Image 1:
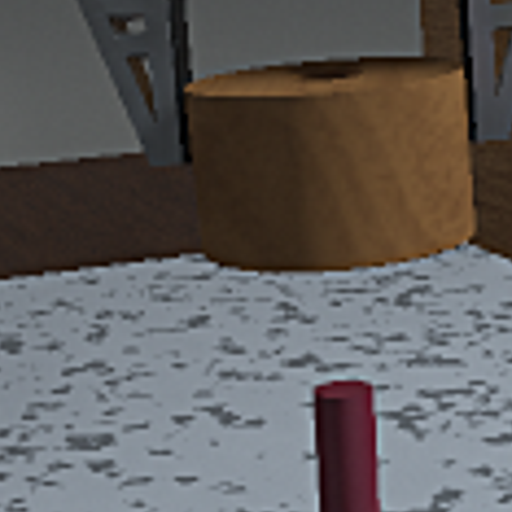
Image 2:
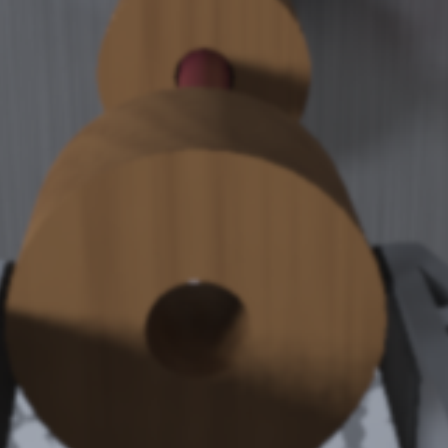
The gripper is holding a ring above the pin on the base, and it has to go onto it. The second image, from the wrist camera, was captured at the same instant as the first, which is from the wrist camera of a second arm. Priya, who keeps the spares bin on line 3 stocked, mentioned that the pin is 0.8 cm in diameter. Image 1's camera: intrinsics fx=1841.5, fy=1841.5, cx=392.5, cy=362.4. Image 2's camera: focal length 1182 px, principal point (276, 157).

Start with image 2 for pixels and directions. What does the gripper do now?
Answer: It's lined up and straight, so slide it straight on.
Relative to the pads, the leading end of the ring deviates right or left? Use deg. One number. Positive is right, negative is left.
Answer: 0
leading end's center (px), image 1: (338, 241)
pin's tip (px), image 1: (343, 389)
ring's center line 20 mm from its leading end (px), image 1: (325, 83)
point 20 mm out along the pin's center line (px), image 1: (334, 236)
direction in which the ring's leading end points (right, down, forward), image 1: [0.08, 0.96, 0.27]
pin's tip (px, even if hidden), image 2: (201, 177)
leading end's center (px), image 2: (194, 241)
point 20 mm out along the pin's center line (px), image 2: (198, 241)
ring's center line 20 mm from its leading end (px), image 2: (198, 325)
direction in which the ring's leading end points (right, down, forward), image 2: [-0.08, -0.32, 0.94]
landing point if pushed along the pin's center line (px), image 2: (197, 179)
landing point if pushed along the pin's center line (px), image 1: (346, 388)
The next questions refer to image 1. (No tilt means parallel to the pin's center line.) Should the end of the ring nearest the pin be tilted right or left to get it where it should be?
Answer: left
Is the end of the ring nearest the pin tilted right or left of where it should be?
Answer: right
